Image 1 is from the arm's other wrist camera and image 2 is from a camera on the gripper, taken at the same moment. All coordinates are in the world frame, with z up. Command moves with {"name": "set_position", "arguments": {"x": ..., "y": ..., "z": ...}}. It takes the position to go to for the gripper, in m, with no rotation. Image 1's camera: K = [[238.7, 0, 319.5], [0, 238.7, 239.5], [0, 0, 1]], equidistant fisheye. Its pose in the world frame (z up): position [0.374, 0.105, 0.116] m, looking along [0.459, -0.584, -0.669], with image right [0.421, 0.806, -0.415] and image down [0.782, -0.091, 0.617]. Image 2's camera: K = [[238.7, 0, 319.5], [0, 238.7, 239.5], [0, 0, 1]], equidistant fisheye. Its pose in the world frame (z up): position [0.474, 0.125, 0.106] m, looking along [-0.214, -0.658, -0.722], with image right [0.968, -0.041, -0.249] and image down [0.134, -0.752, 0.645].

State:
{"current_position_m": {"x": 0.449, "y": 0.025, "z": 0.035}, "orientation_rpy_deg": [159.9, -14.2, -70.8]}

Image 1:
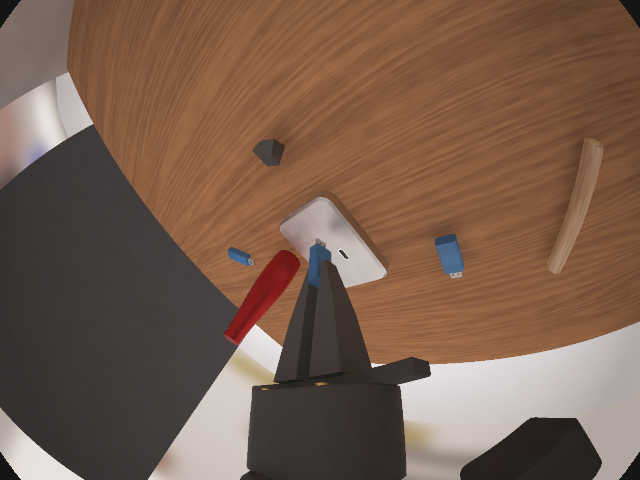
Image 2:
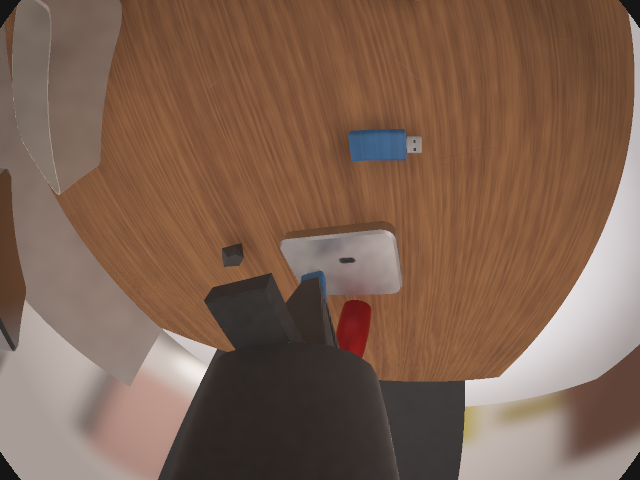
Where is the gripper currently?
{"x": 0.449, "y": 0.025, "z": 0.035}
